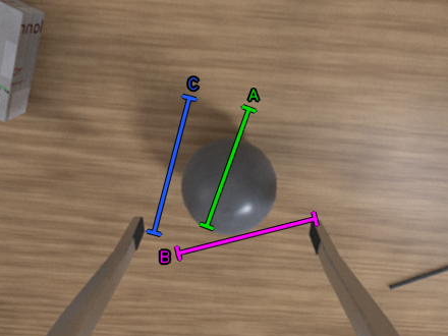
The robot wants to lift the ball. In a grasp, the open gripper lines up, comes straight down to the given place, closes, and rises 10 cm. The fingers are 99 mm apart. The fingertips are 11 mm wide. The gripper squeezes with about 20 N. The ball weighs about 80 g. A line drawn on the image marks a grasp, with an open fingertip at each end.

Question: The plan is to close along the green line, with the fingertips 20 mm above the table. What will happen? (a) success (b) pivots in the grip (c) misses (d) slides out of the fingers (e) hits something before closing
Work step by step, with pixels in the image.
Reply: Open fingertips: [206, 226] and [248, 108]
Way in: clear.
The fingers overlap it by 43 mm from their tips.
Width at the pads: 63 mm
Once gripped, the pads press on it head-on.
Weight: about 80 g
Center of mass: [228, 185], 3 mm horizontally from the middle of where it's gripped
The pads can hold that.
Answer: a
